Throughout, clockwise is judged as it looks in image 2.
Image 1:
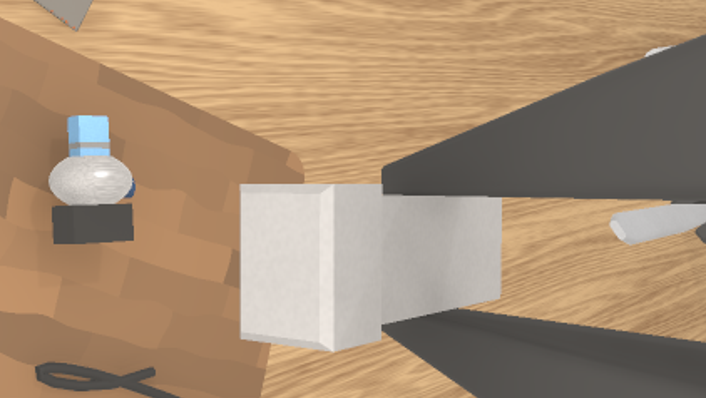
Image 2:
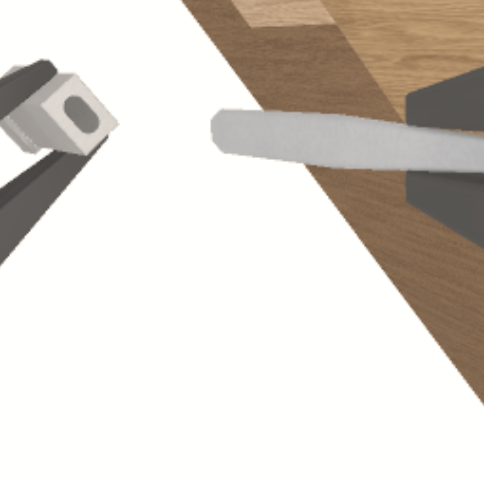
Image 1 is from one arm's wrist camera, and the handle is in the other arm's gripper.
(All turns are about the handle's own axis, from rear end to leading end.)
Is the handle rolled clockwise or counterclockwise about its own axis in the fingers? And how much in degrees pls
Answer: 4.4° counterclockwise
